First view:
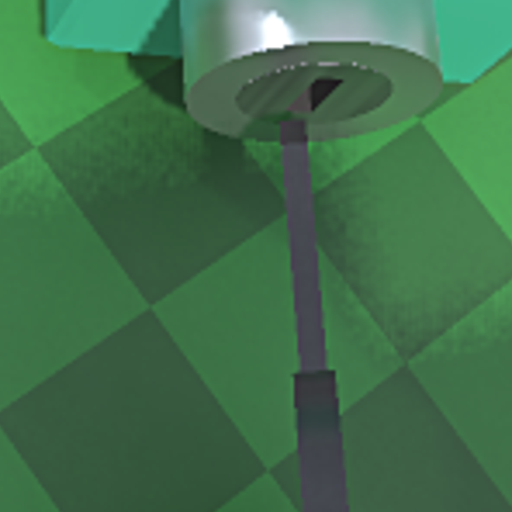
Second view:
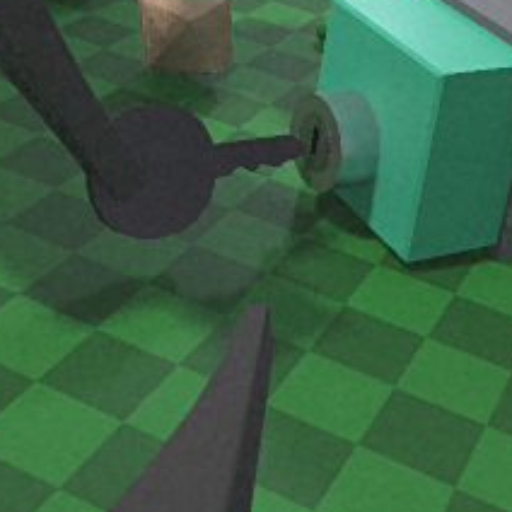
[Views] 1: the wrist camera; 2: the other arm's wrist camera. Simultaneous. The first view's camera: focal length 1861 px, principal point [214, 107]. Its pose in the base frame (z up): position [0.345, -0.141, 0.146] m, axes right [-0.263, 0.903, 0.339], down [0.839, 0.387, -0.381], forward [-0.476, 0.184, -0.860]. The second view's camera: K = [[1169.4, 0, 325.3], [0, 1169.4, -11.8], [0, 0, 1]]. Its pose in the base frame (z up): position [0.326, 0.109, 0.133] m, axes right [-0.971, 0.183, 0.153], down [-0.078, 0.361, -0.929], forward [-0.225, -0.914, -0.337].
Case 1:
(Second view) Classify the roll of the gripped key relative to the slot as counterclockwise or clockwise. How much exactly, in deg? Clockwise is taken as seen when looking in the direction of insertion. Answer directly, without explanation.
24° counterclockwise
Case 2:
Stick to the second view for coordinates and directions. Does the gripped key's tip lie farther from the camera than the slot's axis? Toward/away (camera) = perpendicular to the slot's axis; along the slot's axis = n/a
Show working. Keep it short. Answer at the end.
The second view: tip at [302, 148], slot at [314, 142]
The first view: tip at [292, 124], slot at [314, 95]
Let g be the gap along the axis, d the offset away from the second view's camera, and s the offset downward in the second view
s ≈ 1.0 mm
In the second view it looks 2.7 mm out along the axis: 0.86 g + 0.51 d = 2.7
In the first view it looks -2.0 mm across the axis (right is positive): -0.99 d + 0.13 s = -2.0
Solving: g = 1.9 mm, d = 2.2 mm
Answer: yes
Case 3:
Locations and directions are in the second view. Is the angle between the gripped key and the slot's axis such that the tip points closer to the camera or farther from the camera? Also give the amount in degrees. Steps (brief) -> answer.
If it were straight, the gripped key would be seen about 60° from end-on
It's seen about 60° from end-on
Its rear end leans 60 - 60 = 0°
Answer: 0°
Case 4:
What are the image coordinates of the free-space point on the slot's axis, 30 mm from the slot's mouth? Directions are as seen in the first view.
[348, 463]
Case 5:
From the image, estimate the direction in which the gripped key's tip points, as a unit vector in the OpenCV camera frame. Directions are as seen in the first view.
[-0.06, -0.92, 0.38]
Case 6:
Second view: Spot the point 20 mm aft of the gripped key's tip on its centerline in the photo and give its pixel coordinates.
[217, 160]
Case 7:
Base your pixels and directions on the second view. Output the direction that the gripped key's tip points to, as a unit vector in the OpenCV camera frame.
[0.85, -0.05, 0.53]
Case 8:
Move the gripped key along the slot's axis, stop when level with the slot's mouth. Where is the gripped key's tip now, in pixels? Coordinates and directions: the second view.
[310, 147]
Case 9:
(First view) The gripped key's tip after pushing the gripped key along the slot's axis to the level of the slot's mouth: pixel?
[290, 103]
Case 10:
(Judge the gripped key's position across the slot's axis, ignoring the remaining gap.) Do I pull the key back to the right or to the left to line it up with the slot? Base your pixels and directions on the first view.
right
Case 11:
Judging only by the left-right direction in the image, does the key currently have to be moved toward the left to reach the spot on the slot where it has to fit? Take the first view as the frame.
No
